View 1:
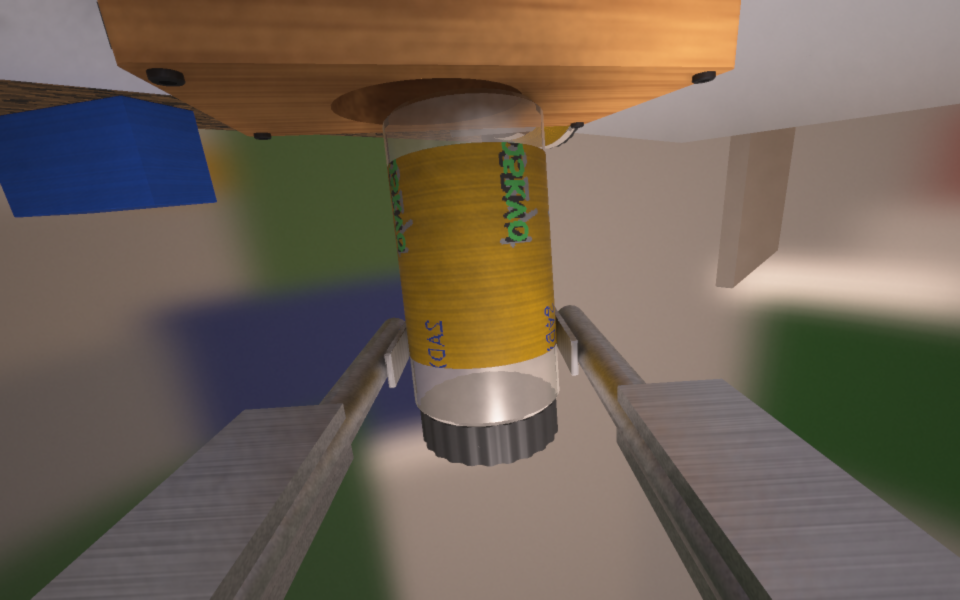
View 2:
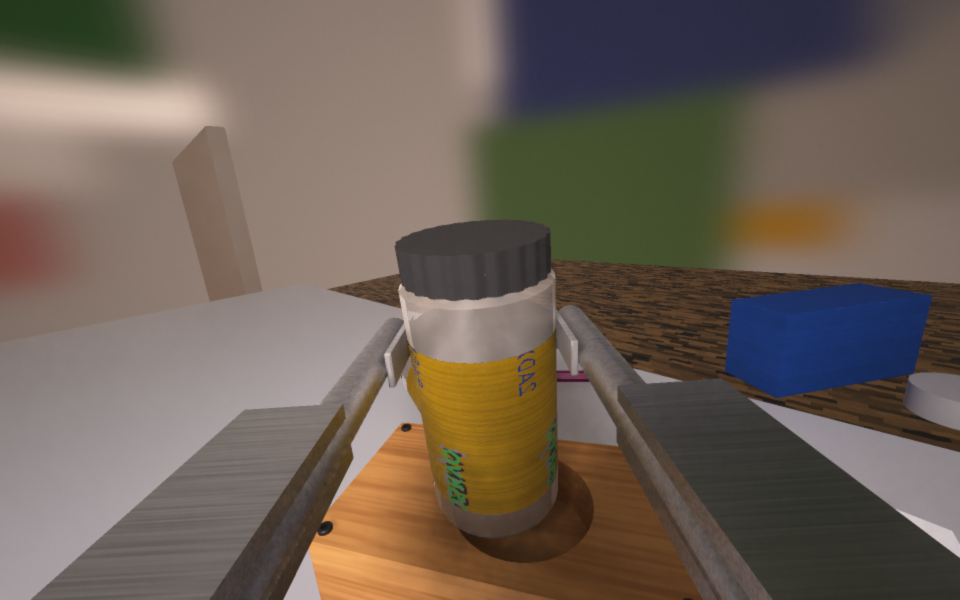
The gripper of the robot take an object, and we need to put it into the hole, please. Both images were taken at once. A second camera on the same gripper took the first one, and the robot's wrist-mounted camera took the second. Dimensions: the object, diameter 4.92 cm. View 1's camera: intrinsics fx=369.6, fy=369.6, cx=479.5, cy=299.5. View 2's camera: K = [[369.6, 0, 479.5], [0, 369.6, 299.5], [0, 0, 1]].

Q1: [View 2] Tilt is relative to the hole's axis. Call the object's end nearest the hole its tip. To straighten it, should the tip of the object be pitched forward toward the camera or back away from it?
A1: The tip should be pitched forward toward the camera.

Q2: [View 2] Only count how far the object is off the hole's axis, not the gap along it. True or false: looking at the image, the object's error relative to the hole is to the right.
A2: False

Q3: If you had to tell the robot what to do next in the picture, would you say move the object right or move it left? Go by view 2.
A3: I'd say move it right.

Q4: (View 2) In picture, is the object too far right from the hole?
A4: No

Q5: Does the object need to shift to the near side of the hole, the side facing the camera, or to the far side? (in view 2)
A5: near
